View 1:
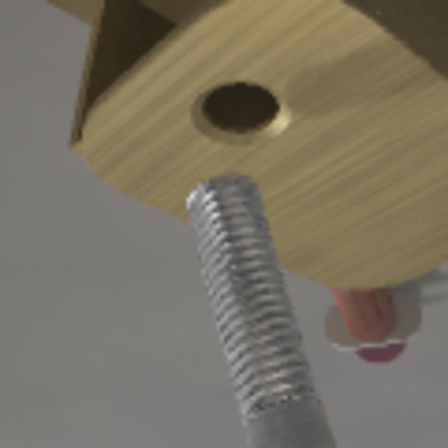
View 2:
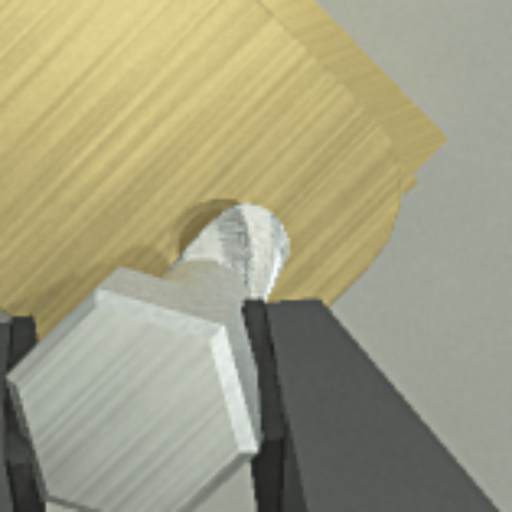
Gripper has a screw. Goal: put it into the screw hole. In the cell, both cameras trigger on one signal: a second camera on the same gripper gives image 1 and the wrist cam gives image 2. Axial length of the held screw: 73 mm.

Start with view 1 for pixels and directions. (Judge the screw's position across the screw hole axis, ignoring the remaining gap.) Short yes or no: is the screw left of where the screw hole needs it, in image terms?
Yes

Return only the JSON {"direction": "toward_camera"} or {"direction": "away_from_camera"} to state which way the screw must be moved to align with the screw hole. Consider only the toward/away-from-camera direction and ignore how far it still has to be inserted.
{"direction": "toward_camera"}

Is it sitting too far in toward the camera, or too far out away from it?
Too far out away from it

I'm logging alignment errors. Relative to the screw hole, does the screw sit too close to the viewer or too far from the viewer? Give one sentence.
It sits too far from the viewer.

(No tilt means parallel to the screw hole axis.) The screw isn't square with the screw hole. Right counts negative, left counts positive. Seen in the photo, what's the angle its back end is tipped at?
-14°

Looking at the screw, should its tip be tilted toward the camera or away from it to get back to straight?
away

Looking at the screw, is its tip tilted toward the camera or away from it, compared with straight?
toward
